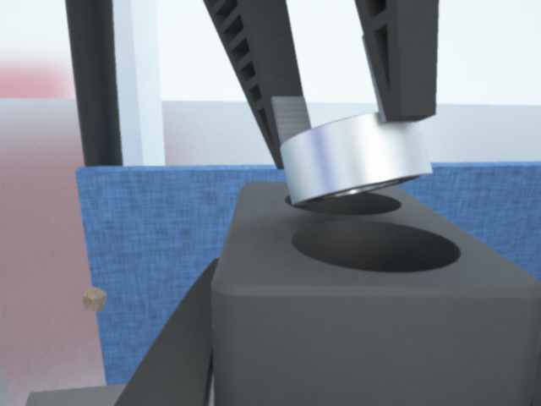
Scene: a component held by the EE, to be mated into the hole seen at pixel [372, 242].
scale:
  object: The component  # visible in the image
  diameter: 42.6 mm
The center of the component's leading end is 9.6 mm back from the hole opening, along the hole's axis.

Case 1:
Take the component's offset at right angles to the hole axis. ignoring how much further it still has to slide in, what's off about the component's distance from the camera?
it's too far
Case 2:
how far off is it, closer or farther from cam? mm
farther, 21.4 mm
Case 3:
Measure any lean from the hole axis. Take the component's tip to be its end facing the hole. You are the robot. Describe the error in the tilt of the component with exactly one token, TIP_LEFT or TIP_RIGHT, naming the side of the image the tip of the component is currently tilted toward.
TIP_RIGHT
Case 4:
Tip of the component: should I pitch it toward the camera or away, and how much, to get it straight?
Away, 14°
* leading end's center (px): (360, 190)
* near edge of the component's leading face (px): (353, 186)
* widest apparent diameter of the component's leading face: 143 px
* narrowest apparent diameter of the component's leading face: 8 px
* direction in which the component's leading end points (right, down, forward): [0.21, 0.98, -0.07]
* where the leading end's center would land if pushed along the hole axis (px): (358, 220)
